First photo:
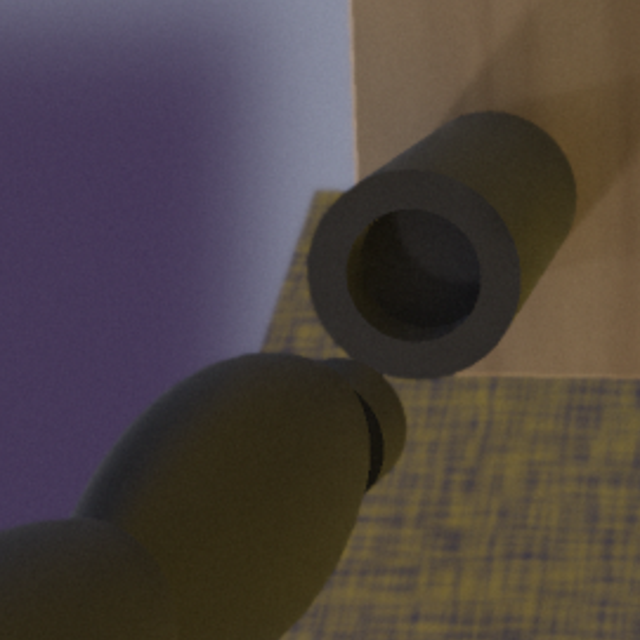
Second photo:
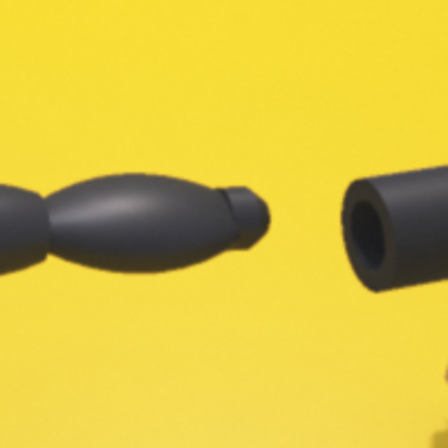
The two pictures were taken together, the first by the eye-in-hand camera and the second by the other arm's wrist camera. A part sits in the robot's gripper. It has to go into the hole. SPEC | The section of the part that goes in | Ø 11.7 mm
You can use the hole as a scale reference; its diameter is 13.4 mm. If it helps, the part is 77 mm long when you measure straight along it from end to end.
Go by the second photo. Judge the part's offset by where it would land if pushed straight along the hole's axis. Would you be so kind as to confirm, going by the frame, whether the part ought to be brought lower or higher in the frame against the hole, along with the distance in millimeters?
Lower, 6 mm
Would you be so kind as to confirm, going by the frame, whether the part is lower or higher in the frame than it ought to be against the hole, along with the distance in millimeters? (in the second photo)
Higher, 6 mm
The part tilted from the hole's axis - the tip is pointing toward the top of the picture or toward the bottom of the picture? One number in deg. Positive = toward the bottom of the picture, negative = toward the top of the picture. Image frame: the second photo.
+6
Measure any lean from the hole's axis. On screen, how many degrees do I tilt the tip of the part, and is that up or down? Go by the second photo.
6°, up
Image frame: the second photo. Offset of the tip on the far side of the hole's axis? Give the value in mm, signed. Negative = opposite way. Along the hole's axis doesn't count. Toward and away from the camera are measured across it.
+5
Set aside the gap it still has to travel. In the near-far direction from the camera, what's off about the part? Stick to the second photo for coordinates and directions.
It's too far from the camera.
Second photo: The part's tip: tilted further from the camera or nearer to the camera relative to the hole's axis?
Further
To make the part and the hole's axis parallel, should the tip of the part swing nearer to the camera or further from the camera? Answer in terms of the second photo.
Nearer
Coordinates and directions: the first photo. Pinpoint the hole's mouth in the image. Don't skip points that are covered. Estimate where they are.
(413, 276)
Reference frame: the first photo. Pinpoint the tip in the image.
(357, 411)
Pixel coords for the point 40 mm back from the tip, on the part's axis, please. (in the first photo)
(121, 596)
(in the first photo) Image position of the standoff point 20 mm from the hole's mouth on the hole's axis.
(362, 328)
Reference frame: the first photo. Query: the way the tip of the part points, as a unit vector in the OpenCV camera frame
[0.20, -0.16, 0.97]
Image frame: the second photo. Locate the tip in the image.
(262, 217)
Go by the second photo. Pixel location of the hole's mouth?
(367, 235)
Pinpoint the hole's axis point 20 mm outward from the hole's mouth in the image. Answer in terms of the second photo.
(267, 252)
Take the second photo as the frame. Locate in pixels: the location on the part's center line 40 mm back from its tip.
(56, 226)
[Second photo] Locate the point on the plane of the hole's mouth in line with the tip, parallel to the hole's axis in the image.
(349, 203)
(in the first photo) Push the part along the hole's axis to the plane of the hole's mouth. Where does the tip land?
(403, 355)
